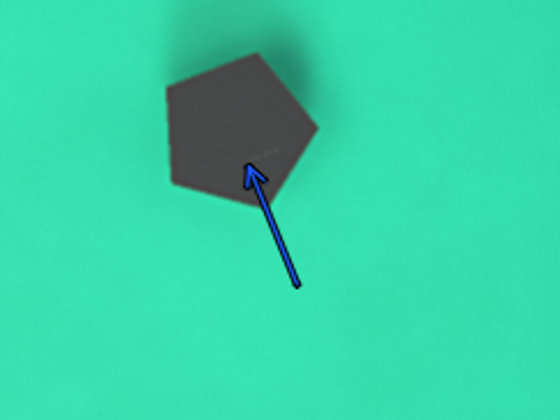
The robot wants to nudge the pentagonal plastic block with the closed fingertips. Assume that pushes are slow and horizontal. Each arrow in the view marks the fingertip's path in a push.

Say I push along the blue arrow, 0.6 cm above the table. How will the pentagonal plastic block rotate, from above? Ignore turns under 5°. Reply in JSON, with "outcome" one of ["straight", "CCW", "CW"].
{"outcome": "straight"}
